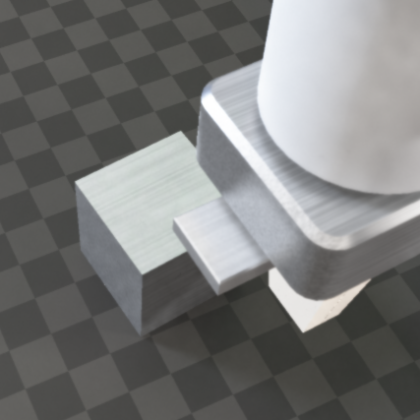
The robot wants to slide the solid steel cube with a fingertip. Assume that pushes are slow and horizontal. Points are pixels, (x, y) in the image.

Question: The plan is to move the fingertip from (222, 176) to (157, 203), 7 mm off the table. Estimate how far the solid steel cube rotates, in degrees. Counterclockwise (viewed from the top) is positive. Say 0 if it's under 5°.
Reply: 15

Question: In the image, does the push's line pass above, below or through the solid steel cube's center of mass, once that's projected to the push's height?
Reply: Above it

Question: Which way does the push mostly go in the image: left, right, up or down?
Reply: left
